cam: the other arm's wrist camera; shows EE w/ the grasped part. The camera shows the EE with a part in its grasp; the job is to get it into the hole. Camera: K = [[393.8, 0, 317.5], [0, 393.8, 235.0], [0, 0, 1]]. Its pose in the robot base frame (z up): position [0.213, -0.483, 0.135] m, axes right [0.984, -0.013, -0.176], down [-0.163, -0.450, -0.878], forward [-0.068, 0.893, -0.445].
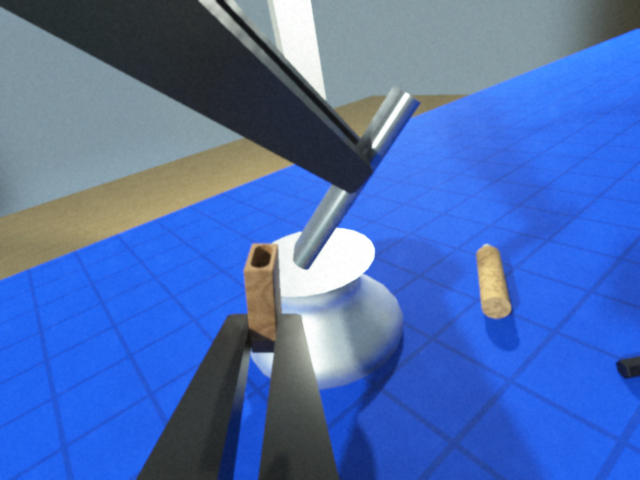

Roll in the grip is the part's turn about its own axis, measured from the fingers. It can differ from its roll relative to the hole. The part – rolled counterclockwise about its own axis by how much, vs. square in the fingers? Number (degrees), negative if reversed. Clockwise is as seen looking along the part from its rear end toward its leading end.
1

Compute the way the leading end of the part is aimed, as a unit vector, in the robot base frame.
[-0.64, 0.02, -0.76]

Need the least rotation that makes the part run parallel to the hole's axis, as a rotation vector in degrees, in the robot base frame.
[-1, -30, 0]

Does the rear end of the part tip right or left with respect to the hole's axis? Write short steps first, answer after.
Leading end at [301, 255]
30 mm back along its center line: [360, 166]
If it were straight, that would be at [299, 149]
The difference has a component of 59.7 px right
At about 4.01 px/mm, that's 59.7 / 4.01 = 14.9 mm
Its rear end leans asin(14.9 / 30) = 30° that way, so its leading end points left
Answer: right

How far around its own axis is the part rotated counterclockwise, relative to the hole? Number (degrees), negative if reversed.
1

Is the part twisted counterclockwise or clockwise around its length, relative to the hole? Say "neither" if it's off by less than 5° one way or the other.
neither

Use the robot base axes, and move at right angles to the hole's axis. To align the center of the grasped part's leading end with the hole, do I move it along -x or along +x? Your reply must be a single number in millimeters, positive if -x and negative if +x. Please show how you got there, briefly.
Move right ≈ -11.4 mm, along [0.98, 0.09, -0.18]
Move to the far side ≈ 7.0 mm, along [-0.09, 1.00, 0.02]
x: -11.4 × 0.98 + 7.0 × -0.09 = -11.8 mm
Answer: 11.8

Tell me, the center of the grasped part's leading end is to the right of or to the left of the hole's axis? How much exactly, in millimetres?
11.4 mm right

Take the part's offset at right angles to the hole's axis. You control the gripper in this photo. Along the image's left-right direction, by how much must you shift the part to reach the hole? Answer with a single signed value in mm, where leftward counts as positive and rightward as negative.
+11.4 mm

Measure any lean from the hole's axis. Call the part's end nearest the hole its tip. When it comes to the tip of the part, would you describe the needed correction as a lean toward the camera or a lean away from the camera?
Toward

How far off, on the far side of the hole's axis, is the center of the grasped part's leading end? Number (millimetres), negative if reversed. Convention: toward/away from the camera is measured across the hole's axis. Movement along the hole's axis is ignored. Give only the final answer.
-7.0

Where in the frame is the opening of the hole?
[261, 255]

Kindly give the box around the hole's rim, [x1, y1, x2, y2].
[250, 245, 272, 267]

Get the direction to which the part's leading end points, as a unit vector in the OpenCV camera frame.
[-0.50, 0.77, 0.40]

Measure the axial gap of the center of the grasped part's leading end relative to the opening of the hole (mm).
3.3

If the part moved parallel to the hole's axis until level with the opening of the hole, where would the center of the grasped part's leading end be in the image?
[302, 266]
